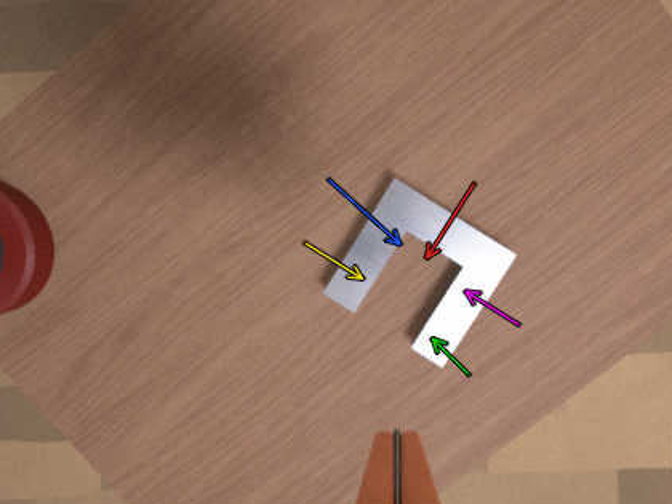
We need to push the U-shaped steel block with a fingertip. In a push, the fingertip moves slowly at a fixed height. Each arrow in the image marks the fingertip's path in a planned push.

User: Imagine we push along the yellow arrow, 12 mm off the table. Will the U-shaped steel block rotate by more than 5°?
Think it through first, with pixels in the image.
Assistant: The push goes from [304, 243] to [362, 278].
In the image, it goes mostly right.
The center of mass is at [423, 264].
The push's line passes below the center of mass.
Pushing right, below the center of mass, turns it counterclockwise.
Answer: Yes
